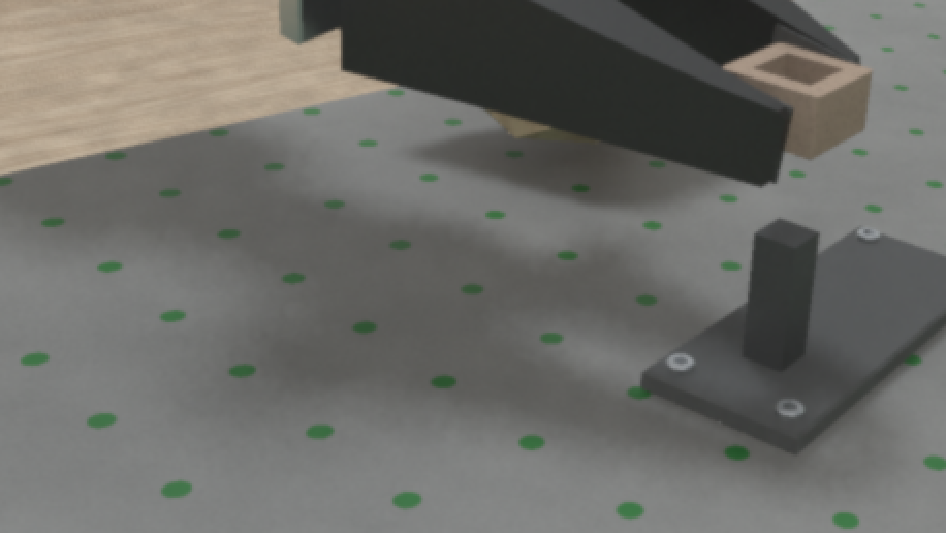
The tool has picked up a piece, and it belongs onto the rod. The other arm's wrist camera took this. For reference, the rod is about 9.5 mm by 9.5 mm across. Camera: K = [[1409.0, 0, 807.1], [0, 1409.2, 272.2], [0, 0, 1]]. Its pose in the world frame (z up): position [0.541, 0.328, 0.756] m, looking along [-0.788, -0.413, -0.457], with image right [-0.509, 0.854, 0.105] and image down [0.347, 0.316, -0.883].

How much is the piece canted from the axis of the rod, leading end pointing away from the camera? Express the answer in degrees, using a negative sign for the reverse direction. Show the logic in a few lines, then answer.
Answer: Leading end at (791, 130)
10 mm back along its center line: (797, 80)
If it were straight, that would be at (797, 80)
The difference has a component of 0.0 px nearer to the camera
At about 1.82 px/mm, that's 0.0 / 1.82 = 0.0 mm
Its tail end leans asin(0.0 / 10) = 0° that way
Answer: 0
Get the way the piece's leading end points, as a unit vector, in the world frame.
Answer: [0.00, 0.00, -1.00]
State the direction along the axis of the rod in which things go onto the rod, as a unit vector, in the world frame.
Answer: [0.00, 0.00, -1.00]
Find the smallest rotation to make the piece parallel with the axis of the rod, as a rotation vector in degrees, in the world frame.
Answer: [0, 0, 0]
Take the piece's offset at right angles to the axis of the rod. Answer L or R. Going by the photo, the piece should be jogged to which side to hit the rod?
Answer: R
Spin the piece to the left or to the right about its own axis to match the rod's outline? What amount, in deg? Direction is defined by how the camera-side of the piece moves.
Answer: 0°
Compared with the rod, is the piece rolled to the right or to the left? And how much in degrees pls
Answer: 0°
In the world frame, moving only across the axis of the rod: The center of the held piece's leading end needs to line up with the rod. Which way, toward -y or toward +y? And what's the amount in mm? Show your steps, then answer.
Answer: Move to the right ≈ 1.2 mm, along [-0.48, 0.88, 0.00]
Move further from the camera ≈ 0.2 mm, along [-0.88, -0.48, 0.00]
y: 1.2 × 0.88 + 0.2 × -0.48 = 1.0 mm
Answer: +y, 1.0 mm
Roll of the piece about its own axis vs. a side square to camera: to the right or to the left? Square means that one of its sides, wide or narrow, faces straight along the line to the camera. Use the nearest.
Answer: Left
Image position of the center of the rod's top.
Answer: (787, 232)
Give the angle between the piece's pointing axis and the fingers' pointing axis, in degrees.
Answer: 79°
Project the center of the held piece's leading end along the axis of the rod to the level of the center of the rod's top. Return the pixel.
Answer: (780, 232)
